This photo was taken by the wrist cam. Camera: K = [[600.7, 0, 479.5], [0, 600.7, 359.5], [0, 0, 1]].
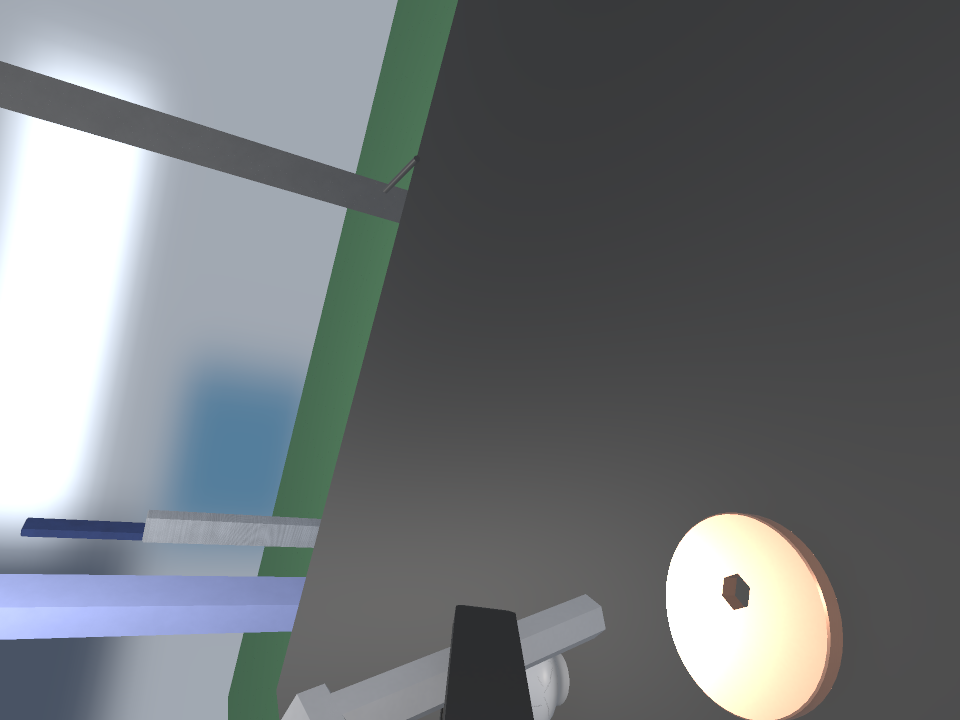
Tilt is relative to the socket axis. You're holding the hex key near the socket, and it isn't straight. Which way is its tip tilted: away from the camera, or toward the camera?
away
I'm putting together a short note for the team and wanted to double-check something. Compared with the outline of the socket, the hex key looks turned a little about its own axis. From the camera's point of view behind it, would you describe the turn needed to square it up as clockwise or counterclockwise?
Clockwise
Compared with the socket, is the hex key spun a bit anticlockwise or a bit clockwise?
anticlockwise
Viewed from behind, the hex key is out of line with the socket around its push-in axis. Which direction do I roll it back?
Clockwise
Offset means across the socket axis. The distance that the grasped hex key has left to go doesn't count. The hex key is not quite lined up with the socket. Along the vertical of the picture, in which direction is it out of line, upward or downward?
Downward
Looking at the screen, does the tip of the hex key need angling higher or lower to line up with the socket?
Lower
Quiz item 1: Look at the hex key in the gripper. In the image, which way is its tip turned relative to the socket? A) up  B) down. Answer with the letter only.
A
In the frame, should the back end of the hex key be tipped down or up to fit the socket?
up
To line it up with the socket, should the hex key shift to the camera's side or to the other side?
the other side
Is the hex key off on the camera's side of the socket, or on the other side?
the camera's side
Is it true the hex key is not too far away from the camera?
Yes
